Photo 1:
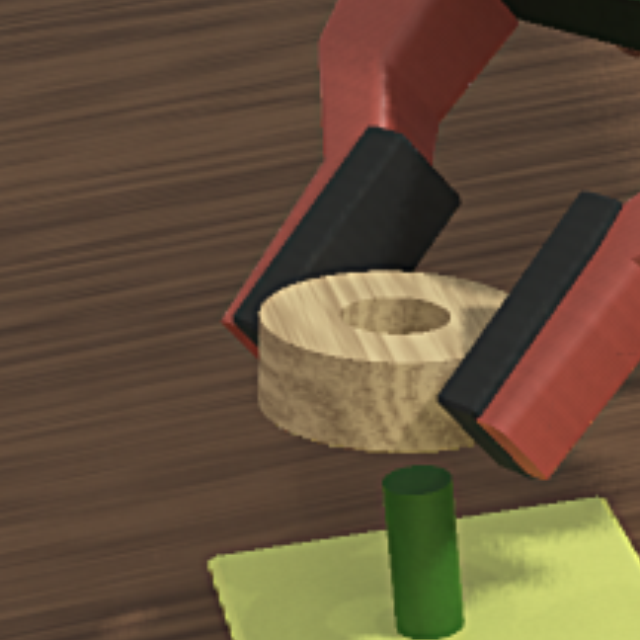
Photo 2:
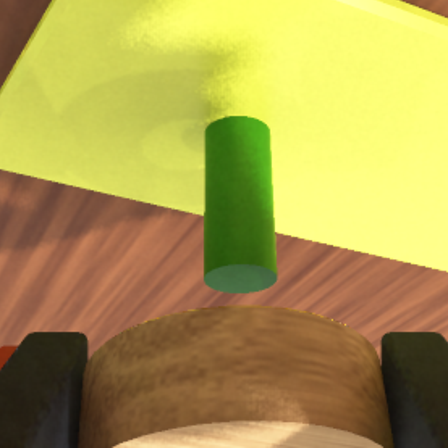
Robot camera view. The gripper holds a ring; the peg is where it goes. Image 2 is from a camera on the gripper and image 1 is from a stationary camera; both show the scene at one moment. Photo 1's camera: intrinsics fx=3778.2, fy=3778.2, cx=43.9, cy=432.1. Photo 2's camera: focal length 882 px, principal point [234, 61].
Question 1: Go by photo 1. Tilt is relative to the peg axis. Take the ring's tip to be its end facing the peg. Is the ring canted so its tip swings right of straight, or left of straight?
Left
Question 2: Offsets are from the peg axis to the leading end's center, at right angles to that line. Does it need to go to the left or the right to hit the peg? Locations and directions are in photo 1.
right
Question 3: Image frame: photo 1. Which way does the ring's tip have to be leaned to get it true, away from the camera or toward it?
Away
